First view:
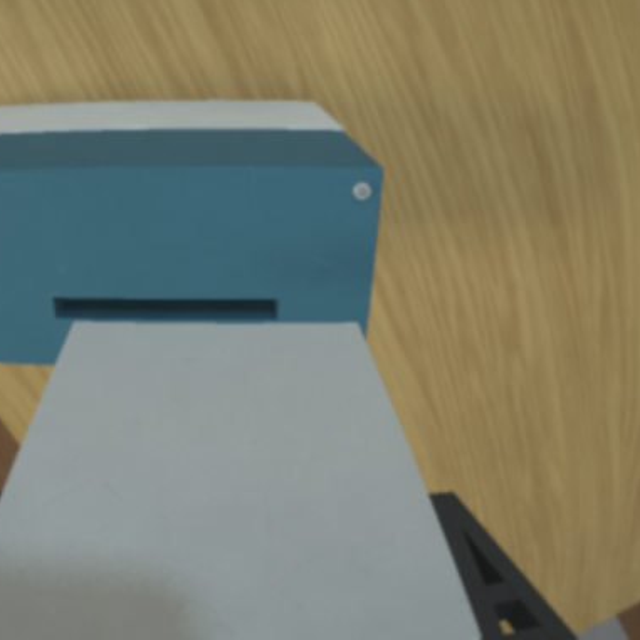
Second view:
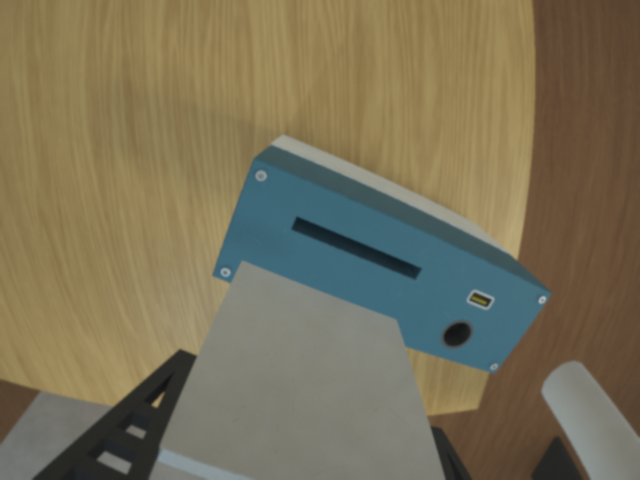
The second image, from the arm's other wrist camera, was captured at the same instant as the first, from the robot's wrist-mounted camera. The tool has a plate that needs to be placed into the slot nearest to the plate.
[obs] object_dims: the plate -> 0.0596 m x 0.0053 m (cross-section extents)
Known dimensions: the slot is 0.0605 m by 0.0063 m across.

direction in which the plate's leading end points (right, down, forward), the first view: [0.00, -0.35, 0.94]
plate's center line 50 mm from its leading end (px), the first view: (215,510)
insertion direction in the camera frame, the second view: [0.00, -0.36, 0.93]
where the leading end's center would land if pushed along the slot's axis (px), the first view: (215,271)
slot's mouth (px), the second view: (359,249)
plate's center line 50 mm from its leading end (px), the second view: (318,403)

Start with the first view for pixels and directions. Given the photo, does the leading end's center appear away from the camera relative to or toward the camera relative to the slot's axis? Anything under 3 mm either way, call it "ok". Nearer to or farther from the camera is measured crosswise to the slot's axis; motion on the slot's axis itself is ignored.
toward

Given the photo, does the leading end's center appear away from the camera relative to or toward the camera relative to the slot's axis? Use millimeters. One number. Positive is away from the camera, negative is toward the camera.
-12
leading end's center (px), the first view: (215,334)
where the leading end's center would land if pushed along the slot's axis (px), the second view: (319,260)
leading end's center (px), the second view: (319,297)

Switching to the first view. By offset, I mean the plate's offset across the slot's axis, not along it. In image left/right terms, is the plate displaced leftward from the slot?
No

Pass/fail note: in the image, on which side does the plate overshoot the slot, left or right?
Right
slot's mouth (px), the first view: (164,309)

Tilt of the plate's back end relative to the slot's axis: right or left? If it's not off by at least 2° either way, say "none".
none

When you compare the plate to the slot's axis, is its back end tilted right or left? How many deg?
0°
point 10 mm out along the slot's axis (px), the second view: (361,259)
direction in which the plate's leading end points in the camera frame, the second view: [0.00, -0.36, 0.93]
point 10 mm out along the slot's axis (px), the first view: (161,328)
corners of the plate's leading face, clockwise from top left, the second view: (242,260), (396,319), (389,330), (237,272)

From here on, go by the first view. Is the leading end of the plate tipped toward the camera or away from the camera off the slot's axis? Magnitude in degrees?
0°
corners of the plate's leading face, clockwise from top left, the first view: (74,321), (357,322), (354,343), (76,342)
